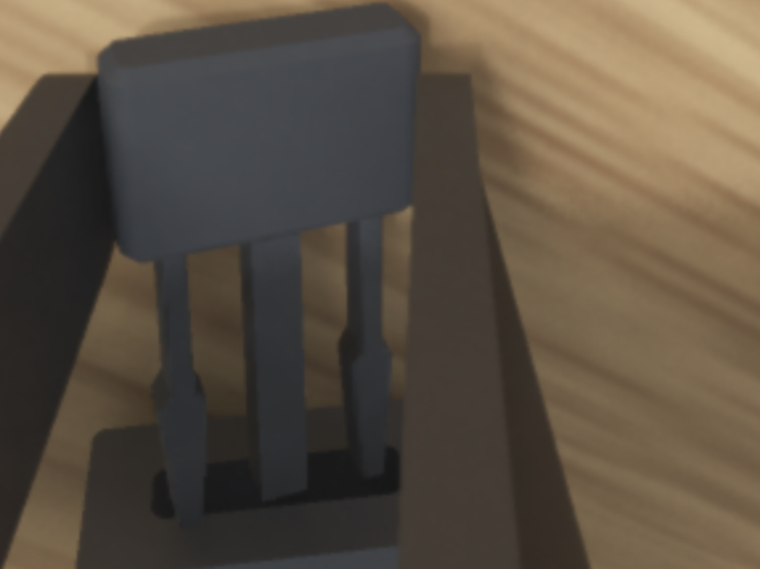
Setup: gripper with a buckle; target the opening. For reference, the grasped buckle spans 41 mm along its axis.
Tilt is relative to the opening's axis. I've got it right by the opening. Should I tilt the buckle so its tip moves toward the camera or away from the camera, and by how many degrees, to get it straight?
Tip away from the camera, 2°
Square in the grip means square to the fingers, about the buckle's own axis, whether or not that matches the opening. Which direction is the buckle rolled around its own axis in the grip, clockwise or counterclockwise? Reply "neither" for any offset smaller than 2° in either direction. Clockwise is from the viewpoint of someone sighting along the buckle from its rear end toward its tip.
Counterclockwise
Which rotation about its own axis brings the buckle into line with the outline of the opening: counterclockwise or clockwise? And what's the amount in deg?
14° clockwise
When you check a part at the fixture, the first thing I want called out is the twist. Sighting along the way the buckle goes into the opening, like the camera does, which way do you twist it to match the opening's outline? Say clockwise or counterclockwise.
clockwise
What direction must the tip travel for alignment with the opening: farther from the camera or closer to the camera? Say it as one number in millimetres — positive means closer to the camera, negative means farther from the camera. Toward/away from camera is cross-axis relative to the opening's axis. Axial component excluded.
-0.7
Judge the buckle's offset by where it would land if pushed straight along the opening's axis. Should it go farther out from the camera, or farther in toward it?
Farther out from the camera, 0.7 mm.
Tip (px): (278, 482)
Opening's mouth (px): (278, 480)
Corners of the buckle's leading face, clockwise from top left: (169, 493), (368, 441), (384, 473), (180, 528)
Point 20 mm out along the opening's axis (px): (266, 283)
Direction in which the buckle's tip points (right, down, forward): [-0.01, 0.94, 0.35]
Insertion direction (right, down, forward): [0.00, 0.93, 0.38]
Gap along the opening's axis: 0.4 mm
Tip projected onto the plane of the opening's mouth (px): (278, 486)
